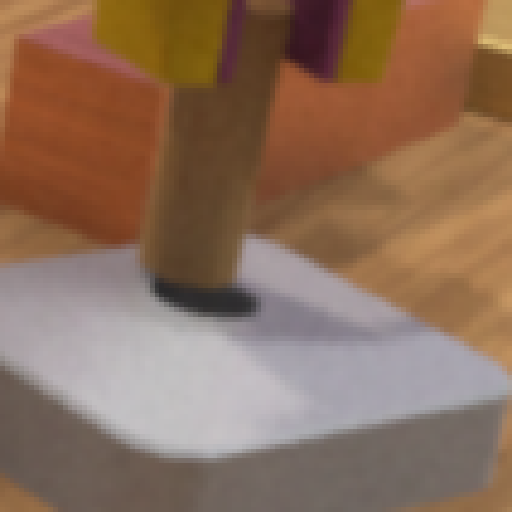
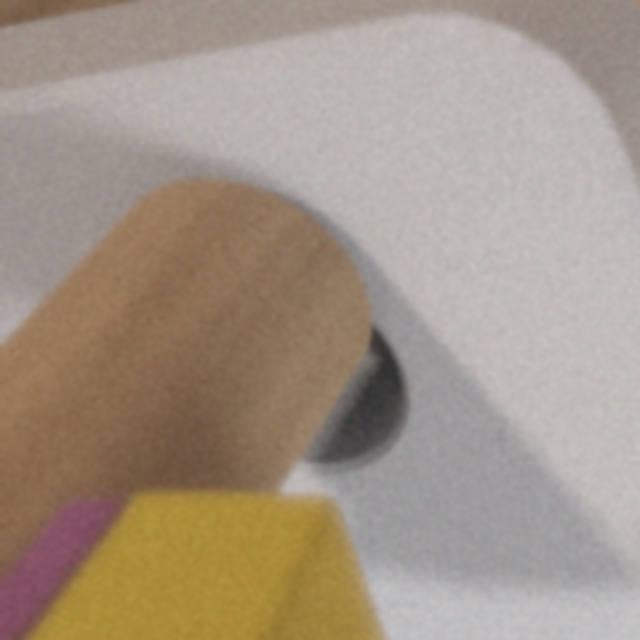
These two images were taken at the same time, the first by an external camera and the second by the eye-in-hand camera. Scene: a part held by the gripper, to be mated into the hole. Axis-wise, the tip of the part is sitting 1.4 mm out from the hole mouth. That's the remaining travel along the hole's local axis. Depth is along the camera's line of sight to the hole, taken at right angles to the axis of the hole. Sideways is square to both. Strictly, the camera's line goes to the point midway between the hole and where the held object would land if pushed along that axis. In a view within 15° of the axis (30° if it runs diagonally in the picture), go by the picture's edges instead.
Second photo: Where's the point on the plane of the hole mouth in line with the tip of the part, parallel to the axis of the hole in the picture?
x=257, y=277
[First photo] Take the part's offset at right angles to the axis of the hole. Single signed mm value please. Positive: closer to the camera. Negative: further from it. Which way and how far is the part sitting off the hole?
-5
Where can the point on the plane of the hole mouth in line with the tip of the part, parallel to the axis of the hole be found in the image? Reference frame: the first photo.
x=185, y=276
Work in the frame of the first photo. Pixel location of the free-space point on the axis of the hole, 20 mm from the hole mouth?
x=234, y=146
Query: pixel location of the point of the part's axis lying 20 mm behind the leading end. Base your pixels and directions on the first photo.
x=217, y=118
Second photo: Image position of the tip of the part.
x=247, y=290
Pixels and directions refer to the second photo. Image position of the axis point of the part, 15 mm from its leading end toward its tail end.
x=126, y=449
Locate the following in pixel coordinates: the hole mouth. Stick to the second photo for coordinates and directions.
x=280, y=373
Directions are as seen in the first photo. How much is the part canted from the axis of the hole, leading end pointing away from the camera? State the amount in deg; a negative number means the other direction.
0
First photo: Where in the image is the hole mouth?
x=205, y=296
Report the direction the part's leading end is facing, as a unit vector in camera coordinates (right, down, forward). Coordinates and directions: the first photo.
[-0.15, 0.91, 0.39]
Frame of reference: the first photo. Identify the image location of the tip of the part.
x=187, y=266
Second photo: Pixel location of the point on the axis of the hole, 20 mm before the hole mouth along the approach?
x=124, y=596
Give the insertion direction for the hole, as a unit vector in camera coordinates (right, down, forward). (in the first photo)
[-0.14, 0.91, 0.39]
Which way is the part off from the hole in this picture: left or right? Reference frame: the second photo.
left
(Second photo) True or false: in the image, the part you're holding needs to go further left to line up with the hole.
False
